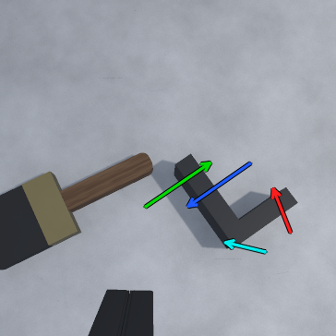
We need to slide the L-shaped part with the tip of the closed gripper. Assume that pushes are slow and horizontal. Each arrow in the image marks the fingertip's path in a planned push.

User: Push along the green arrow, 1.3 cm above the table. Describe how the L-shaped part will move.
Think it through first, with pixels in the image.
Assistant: The push goes from (145, 206) to (209, 163).
In the image, it goes mostly right.
The center of mass is at (228, 207).
The push's line passes above the center of mass.
Pushing right, above the center of mass, turns it clockwise.
Answer: It slides, and turns clockwise by about 35° (seen from above).
